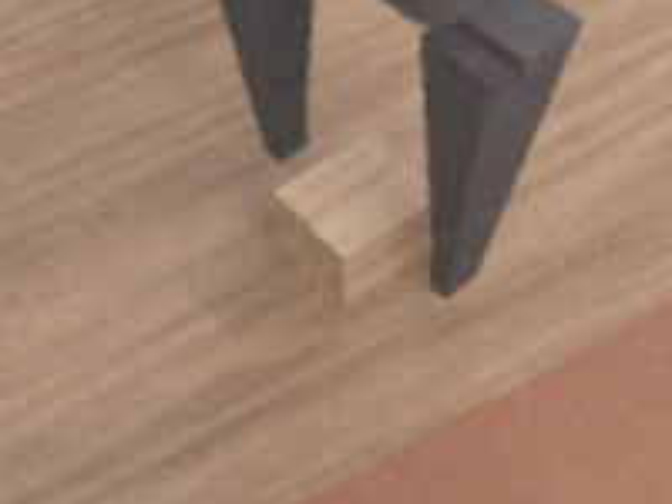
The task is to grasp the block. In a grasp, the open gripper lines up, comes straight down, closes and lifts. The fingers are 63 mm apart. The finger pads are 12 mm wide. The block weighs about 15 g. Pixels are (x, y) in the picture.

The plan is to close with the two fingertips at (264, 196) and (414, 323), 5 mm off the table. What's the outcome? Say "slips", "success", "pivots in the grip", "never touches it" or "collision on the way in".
success
